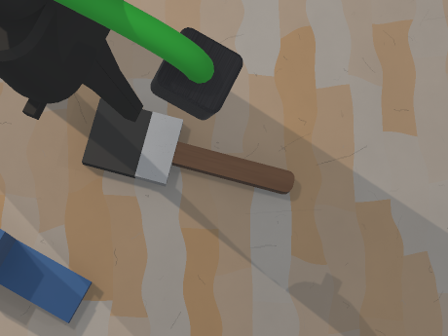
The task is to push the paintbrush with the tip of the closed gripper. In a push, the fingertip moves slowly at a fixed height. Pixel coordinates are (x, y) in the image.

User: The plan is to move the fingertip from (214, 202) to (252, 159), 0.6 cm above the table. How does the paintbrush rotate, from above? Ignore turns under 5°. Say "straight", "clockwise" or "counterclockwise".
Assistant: counterclockwise
